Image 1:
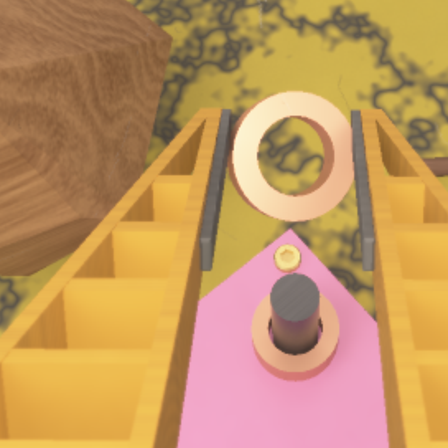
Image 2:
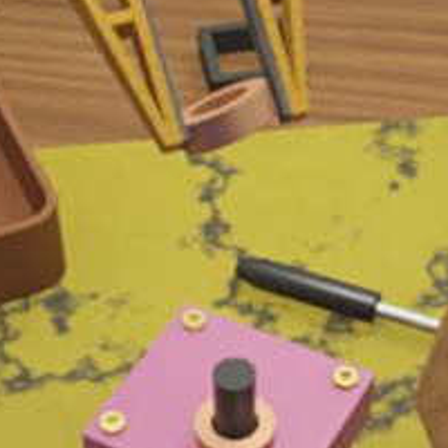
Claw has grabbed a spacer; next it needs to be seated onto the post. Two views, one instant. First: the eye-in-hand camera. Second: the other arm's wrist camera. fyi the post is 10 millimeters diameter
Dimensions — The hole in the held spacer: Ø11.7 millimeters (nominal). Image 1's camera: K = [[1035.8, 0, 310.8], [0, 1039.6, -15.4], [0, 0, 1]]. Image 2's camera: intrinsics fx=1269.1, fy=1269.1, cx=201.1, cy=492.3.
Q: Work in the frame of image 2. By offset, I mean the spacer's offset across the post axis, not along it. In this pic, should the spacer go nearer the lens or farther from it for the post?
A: Nearer
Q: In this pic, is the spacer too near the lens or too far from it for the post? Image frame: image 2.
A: Too far
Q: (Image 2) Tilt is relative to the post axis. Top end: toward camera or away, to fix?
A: toward
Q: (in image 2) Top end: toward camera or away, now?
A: away
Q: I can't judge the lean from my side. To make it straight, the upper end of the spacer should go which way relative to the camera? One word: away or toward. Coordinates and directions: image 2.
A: toward
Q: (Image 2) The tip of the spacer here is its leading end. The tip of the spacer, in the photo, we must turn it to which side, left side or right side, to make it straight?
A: left
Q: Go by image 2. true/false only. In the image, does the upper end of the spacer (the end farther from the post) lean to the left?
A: true
